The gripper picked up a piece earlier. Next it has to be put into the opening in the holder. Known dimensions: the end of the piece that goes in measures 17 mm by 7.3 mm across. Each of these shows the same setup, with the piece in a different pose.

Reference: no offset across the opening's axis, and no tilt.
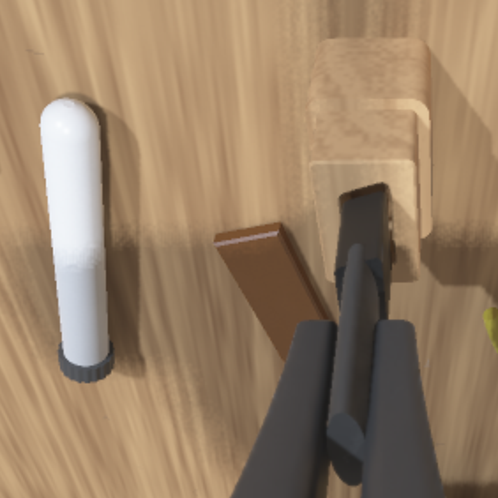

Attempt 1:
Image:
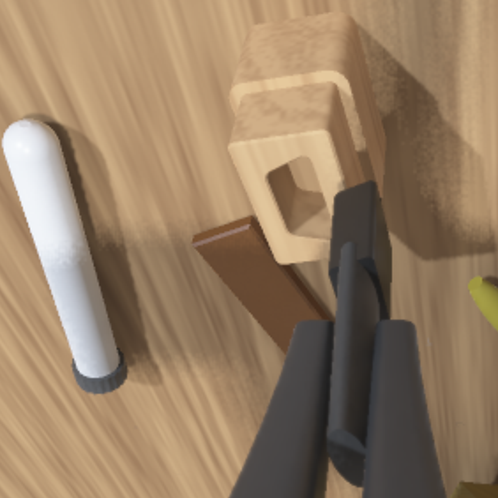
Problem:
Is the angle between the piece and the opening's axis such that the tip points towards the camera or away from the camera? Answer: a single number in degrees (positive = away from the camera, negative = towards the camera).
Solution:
-6

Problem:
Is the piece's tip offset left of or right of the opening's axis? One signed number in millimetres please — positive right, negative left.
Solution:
+10.4

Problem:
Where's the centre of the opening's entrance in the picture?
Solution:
[300, 203]

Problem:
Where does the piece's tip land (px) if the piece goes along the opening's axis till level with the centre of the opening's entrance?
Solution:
[364, 200]

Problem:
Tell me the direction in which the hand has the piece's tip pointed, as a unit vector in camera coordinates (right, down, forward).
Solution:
[-0.01, -0.84, 0.54]

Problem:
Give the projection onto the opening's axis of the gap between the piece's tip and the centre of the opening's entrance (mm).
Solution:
4.3 mm

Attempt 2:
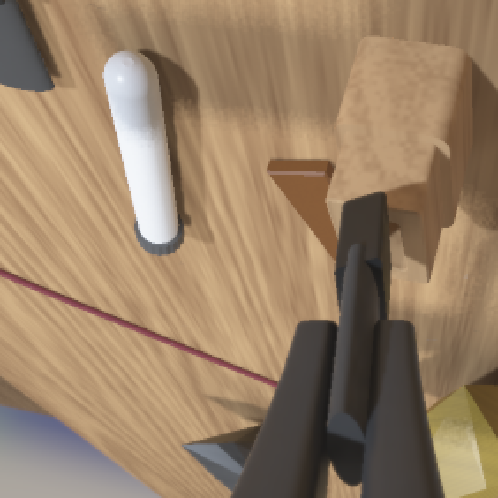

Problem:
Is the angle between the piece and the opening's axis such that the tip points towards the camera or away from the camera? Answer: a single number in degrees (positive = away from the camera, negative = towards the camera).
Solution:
+22

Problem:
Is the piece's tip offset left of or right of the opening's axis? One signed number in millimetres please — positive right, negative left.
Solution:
-2.9

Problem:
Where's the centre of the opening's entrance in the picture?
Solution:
[380, 245]

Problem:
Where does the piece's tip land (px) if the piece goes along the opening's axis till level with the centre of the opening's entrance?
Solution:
[372, 209]

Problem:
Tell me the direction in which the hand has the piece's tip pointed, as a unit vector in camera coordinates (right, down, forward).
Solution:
[0.01, -0.77, 0.64]

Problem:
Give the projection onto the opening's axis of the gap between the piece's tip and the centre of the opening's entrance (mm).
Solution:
3.9 mm
